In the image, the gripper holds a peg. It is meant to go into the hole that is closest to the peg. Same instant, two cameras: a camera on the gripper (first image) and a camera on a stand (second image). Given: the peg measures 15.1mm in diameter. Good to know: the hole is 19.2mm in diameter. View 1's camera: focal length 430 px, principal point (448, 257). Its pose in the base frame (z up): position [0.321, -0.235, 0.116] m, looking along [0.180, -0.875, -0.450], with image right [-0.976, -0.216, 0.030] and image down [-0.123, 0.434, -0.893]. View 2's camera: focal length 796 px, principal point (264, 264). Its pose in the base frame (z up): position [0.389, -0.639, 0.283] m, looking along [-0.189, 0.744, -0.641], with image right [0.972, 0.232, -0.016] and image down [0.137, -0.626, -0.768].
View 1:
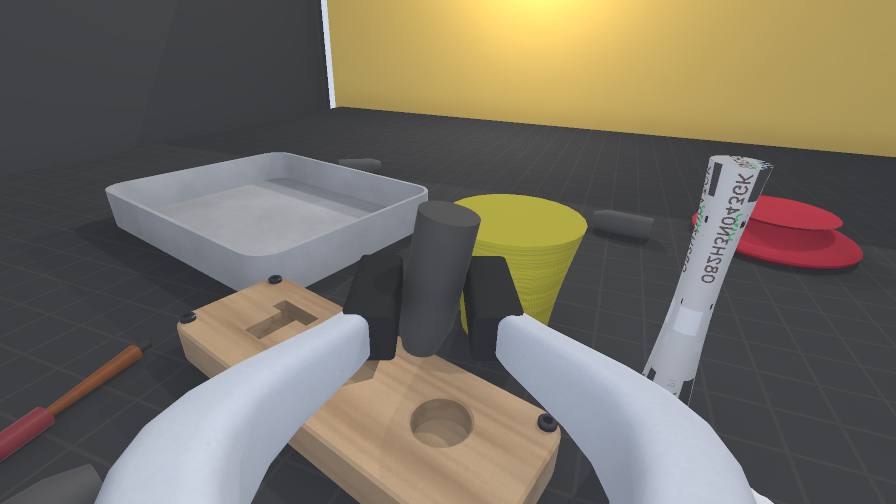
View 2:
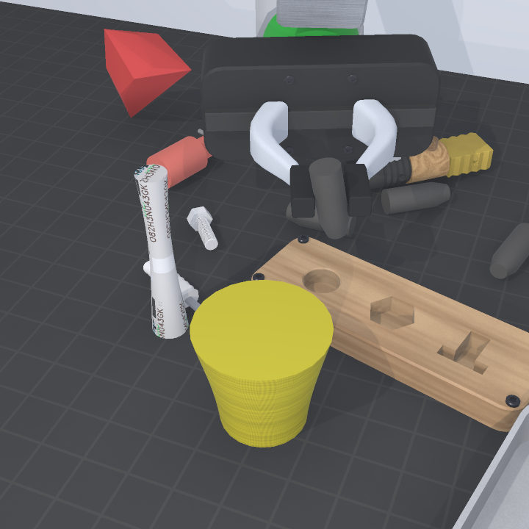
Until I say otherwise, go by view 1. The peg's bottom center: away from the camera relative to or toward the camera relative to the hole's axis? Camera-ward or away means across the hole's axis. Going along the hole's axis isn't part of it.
Toward
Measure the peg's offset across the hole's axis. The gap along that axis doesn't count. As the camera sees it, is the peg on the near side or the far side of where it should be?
the near side
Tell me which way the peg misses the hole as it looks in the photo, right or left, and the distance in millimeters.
Left, 7 millimeters
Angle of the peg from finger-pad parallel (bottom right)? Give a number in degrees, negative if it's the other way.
-10
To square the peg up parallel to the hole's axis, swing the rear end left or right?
Left
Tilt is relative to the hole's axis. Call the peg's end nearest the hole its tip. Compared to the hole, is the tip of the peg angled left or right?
Left.
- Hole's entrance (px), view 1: (441, 419)
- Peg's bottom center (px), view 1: (419, 345)
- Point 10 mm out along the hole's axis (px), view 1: (441, 395)
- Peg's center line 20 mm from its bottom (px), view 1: (433, 283)
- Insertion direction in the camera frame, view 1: [-0.03, 0.89, 0.45]
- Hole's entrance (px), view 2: (321, 280)
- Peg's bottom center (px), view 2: (336, 232)
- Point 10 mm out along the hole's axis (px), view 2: (322, 265)
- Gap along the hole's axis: 30 mm
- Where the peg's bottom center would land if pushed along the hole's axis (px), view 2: (334, 278)
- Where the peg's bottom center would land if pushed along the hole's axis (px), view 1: (419, 423)
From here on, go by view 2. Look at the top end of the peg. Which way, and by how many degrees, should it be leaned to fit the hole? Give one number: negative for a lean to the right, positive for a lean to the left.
-10°
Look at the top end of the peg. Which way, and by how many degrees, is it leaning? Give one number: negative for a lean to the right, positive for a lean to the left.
+10°
